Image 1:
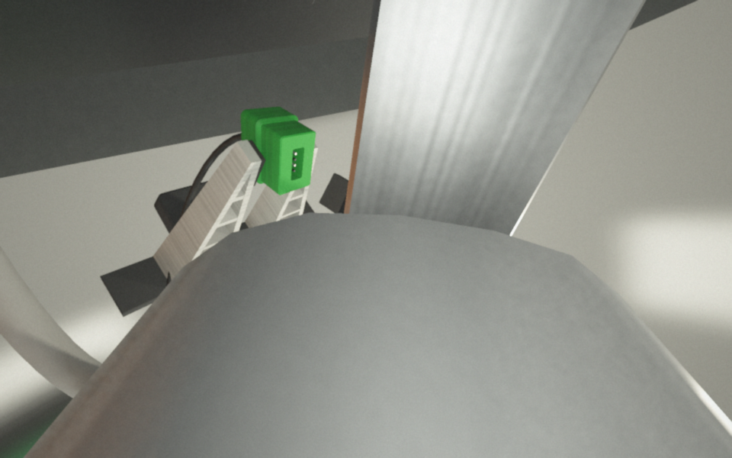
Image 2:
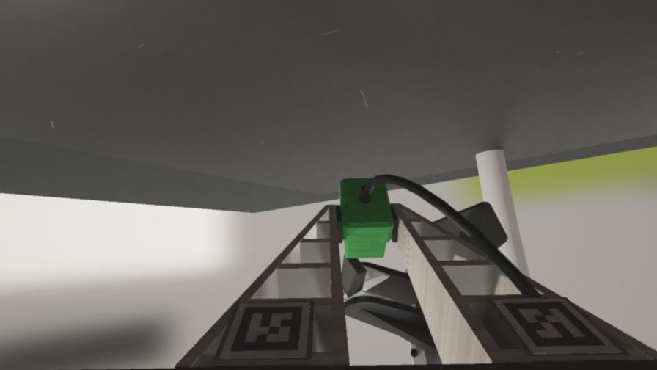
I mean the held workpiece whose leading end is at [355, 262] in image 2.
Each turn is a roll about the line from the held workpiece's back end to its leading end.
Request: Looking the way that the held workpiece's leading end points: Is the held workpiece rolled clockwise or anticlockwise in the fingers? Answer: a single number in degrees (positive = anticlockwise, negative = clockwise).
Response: -29.6
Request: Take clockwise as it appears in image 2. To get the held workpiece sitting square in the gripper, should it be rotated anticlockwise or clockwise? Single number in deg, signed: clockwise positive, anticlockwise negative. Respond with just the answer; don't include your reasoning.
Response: 29.6
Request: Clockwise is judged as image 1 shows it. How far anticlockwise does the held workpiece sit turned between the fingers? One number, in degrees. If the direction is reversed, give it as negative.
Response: -29.6
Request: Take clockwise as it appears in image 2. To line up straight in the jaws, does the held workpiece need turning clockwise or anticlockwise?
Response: clockwise
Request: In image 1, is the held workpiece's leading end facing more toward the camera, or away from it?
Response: away
